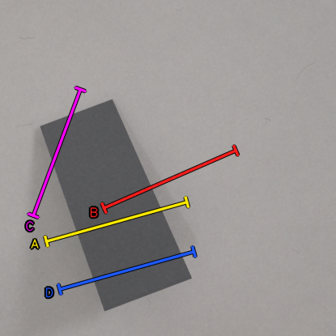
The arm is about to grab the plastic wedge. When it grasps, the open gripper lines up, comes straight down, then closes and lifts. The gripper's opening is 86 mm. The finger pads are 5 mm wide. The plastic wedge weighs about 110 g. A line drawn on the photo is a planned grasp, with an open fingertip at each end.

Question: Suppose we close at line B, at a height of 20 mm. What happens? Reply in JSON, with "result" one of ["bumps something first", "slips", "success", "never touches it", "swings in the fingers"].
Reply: {"result": "bumps something first"}
